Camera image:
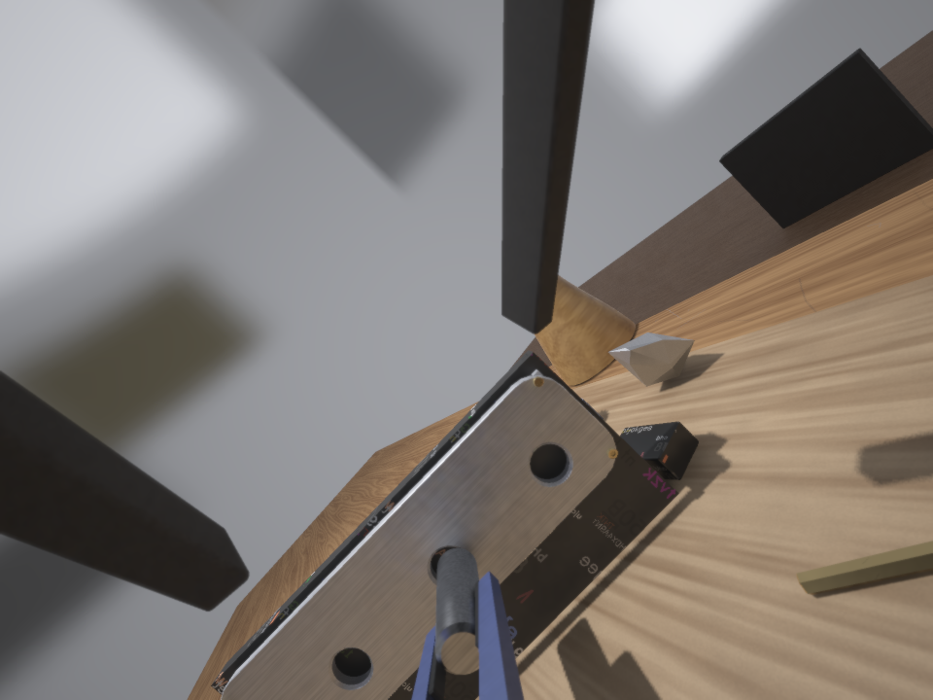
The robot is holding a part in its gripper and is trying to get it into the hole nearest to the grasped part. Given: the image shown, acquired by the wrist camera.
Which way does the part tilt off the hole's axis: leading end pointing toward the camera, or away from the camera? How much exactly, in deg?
Away, 2°
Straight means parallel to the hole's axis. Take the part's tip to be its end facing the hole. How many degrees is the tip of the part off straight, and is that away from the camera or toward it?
2°, away from the camera
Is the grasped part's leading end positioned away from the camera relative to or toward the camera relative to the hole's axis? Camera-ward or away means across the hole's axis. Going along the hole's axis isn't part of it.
Toward
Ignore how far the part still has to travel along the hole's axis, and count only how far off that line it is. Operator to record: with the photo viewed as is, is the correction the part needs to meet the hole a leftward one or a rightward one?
Leftward
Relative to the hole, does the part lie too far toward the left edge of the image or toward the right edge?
It lies too far toward the right edge.
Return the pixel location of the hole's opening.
(449, 567)
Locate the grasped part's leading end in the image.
(457, 565)
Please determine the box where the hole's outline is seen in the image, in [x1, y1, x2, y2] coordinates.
[430, 548, 469, 586]
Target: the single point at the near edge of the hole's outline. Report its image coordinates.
(449, 548)
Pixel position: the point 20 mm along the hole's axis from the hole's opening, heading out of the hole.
(449, 600)
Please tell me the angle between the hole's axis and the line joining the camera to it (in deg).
32°
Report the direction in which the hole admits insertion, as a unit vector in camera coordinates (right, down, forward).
[-0.03, -0.06, 1.00]
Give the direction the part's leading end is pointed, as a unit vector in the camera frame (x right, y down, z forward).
[-0.06, -0.03, 1.00]
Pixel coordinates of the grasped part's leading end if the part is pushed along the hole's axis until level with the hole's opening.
(457, 562)
